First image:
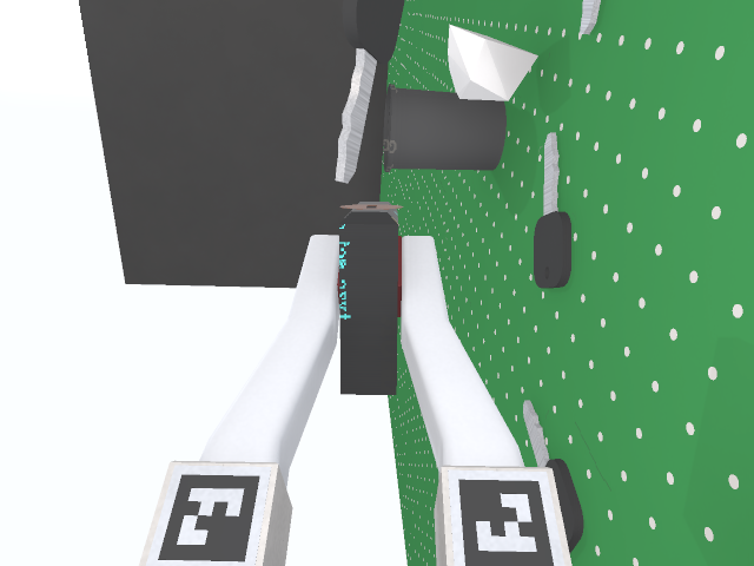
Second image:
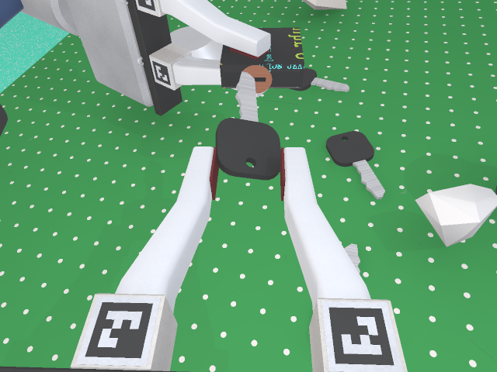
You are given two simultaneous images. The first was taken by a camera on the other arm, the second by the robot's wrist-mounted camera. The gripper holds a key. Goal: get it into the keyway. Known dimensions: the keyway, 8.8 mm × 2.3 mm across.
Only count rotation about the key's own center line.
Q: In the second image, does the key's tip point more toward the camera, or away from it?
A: away
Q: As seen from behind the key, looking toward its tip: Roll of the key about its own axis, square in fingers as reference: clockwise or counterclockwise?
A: clockwise
